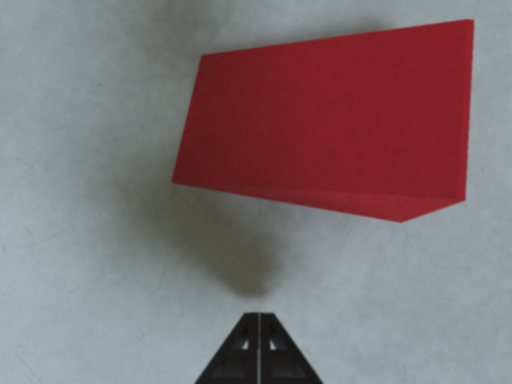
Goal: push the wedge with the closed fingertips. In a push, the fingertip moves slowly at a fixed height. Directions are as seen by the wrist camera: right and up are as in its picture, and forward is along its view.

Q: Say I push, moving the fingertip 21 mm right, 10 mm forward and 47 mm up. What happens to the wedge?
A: It slides along with almost no turn.

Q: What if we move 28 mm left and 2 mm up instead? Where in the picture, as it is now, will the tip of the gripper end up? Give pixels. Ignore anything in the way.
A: [169, 315]
